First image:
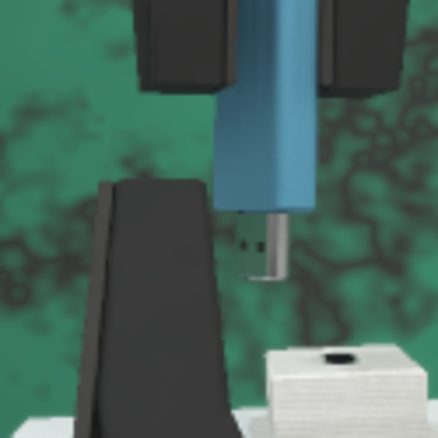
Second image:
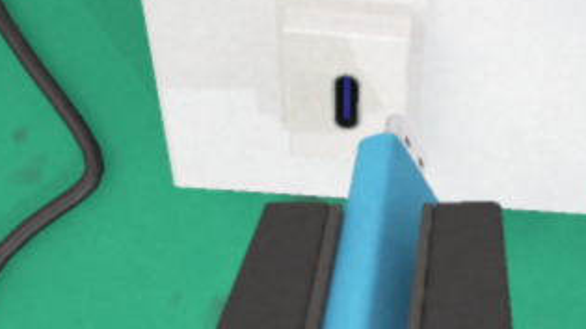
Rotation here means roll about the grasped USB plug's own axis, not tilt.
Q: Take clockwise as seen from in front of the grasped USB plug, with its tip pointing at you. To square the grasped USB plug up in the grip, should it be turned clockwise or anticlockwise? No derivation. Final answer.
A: anticlockwise

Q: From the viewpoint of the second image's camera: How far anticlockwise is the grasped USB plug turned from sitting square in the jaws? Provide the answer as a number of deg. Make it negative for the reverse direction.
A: 20

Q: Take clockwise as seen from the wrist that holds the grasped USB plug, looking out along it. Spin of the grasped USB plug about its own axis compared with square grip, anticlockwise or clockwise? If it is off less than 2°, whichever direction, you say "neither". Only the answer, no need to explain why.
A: anticlockwise

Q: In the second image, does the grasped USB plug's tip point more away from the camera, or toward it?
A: away
